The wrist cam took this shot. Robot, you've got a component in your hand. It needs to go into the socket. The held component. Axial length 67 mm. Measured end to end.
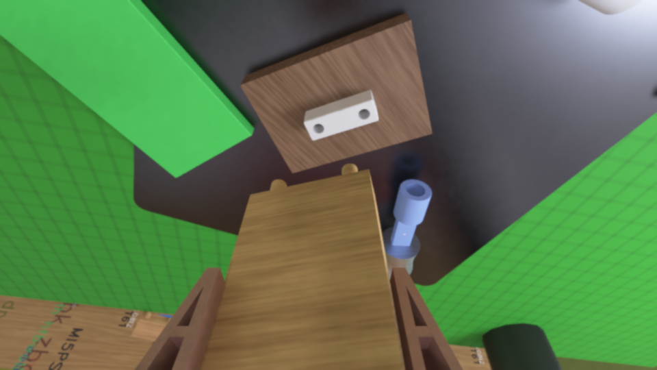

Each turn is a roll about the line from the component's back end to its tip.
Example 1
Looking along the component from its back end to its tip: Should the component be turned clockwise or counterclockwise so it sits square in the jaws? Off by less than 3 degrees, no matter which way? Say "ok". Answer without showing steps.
clockwise

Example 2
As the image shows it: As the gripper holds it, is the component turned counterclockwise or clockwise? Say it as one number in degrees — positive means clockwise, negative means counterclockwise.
-15

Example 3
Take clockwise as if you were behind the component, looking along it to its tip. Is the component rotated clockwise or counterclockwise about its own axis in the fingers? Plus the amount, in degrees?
counterclockwise, 15 degrees
